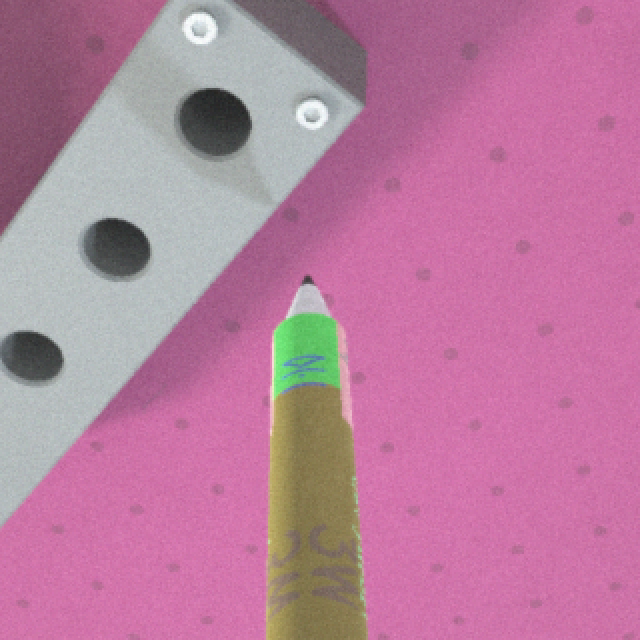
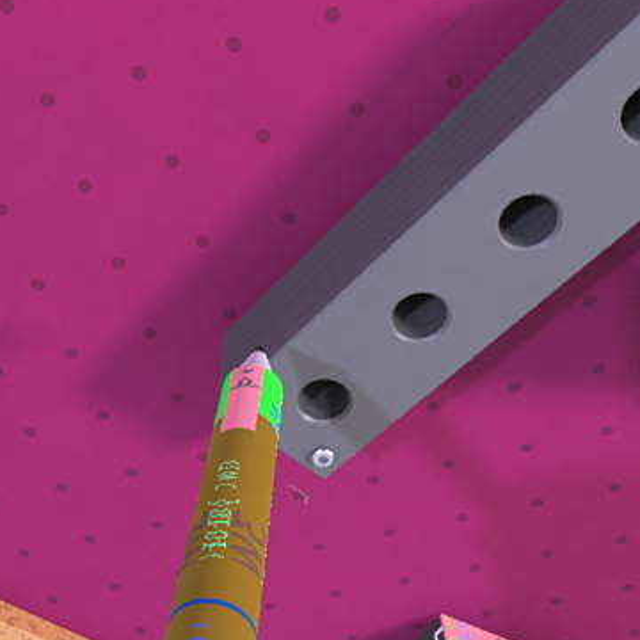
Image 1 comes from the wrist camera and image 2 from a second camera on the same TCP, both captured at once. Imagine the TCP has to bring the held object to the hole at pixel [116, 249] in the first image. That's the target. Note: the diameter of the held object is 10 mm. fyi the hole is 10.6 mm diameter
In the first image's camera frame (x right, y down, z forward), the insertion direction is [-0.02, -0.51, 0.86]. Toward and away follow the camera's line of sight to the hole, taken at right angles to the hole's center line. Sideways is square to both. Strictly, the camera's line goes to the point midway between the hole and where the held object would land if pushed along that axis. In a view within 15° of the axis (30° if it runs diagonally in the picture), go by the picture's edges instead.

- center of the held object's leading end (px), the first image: (307, 277)
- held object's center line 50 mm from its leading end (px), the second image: (227, 542)
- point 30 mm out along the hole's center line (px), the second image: (451, 422)
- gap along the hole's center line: 9.9 mm

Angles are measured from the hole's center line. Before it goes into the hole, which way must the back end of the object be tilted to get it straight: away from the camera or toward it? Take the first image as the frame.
The back end must be tilted 4.6° toward the camera.

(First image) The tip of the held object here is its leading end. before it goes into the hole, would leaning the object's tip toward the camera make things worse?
yes
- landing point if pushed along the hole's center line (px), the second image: (260, 318)
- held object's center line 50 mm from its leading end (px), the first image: (315, 561)
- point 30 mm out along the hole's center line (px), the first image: (59, 361)
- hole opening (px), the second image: (420, 318)

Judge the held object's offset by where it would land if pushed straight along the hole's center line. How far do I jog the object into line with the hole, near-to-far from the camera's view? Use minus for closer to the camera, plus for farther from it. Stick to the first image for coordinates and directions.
+11.6 mm
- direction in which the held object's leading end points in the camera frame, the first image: [-0.09, -0.61, 0.79]
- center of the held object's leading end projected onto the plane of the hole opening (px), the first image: (312, 245)
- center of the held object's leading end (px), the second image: (259, 348)

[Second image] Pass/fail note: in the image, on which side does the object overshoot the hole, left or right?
Left
